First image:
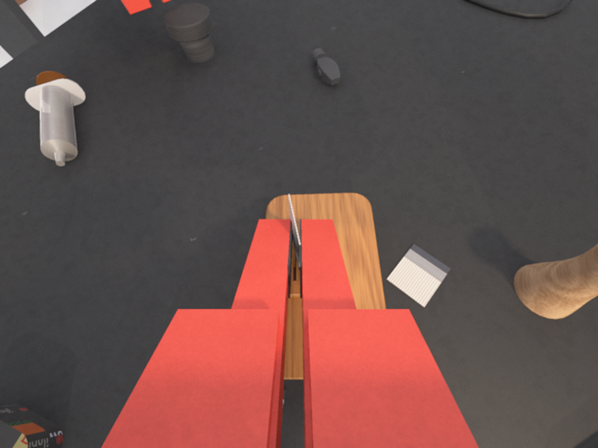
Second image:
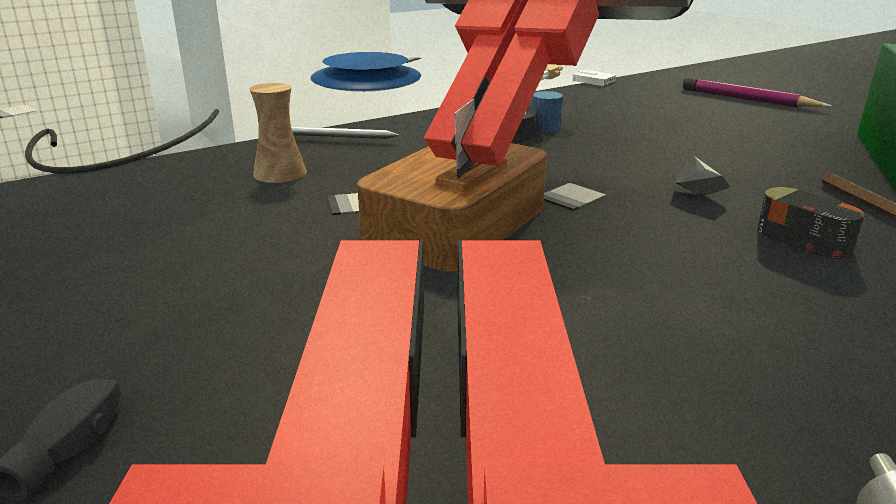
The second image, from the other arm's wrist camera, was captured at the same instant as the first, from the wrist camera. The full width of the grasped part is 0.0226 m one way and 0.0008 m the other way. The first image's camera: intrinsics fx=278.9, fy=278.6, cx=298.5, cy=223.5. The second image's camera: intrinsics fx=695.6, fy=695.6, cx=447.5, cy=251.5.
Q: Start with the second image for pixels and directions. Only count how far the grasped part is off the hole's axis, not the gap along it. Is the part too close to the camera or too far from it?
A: Too close

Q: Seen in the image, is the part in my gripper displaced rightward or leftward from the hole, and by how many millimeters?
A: Leftward, 2 mm

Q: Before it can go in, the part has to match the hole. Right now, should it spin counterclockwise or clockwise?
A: clockwise

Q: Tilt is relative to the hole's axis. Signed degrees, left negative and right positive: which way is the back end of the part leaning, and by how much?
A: -4°

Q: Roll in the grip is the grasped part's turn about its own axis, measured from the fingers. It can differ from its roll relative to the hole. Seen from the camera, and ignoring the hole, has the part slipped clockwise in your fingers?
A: No
